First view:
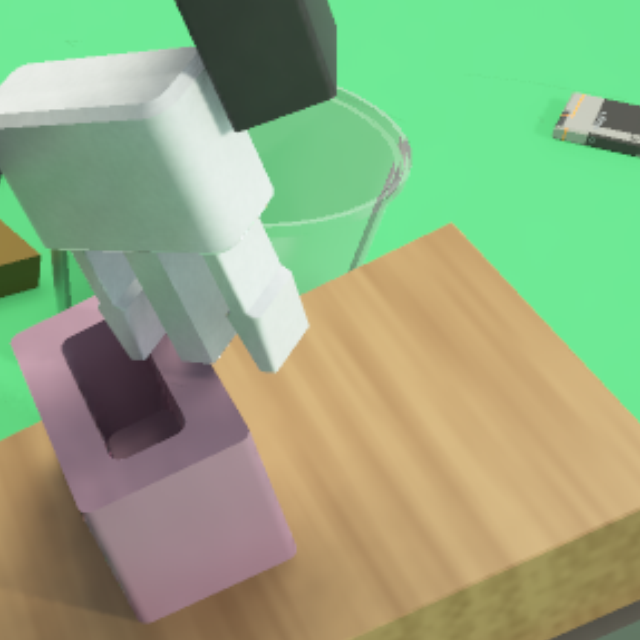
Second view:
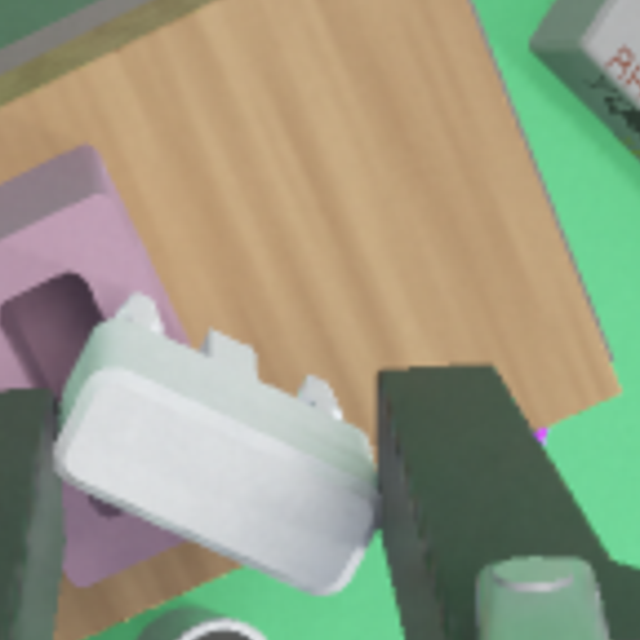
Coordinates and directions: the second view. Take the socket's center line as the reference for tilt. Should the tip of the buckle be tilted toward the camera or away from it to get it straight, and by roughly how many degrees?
Toward the camera, 4°
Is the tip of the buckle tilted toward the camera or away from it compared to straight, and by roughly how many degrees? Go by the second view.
Away from the camera, 4°
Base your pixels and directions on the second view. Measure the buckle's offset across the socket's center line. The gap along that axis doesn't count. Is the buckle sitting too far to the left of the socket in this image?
No
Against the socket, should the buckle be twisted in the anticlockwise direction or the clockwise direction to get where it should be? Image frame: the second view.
clockwise
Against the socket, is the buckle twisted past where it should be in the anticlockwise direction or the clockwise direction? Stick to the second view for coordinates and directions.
anticlockwise
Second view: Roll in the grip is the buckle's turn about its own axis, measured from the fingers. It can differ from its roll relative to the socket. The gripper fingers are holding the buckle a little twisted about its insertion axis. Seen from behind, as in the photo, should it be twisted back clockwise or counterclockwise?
Counterclockwise
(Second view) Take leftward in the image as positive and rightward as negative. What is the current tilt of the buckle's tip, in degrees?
-5°
